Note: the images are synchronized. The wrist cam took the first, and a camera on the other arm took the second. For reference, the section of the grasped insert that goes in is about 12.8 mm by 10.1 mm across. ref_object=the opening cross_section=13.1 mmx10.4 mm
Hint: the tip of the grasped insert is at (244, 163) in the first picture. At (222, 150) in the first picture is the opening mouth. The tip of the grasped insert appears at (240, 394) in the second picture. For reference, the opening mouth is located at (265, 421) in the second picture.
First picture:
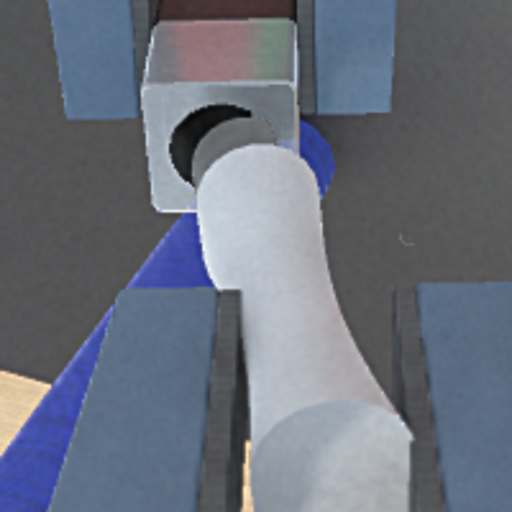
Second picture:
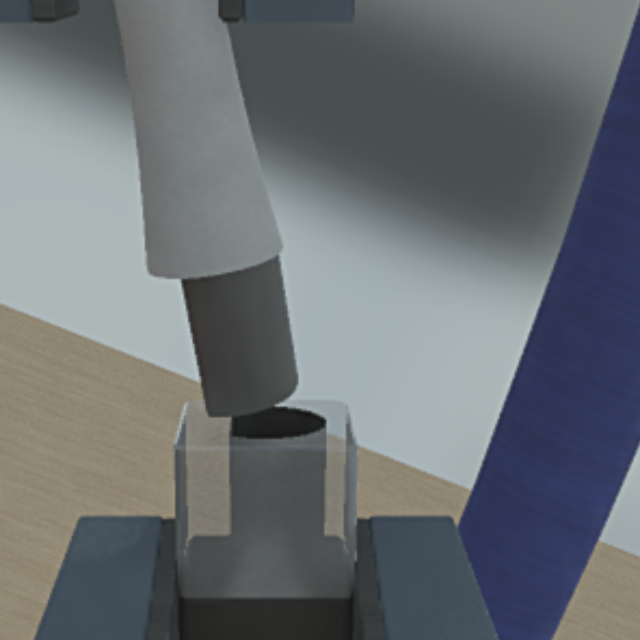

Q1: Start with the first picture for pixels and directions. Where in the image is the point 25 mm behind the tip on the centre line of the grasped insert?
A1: (272, 267)
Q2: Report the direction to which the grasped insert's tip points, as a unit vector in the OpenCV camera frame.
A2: [-0.15, -0.50, 0.86]
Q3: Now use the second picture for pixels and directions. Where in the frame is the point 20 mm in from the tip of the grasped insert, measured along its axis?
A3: (206, 206)
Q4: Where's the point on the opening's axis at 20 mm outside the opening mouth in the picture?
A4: (265, 230)
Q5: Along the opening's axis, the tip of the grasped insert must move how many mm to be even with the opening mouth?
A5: 2.9 mm
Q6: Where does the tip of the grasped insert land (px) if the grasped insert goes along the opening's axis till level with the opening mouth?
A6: (240, 421)
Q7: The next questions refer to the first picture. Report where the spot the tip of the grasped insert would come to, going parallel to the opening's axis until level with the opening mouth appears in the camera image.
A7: (244, 151)
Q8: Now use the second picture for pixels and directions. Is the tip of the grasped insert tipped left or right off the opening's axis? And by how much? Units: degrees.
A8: Right, 9 degrees
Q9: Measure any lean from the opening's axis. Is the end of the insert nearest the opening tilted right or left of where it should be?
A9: right
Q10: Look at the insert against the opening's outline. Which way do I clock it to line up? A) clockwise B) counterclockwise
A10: A
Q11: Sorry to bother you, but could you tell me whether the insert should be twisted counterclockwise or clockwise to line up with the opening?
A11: Clockwise
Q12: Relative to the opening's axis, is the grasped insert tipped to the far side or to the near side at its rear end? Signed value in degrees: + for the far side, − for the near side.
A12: -6
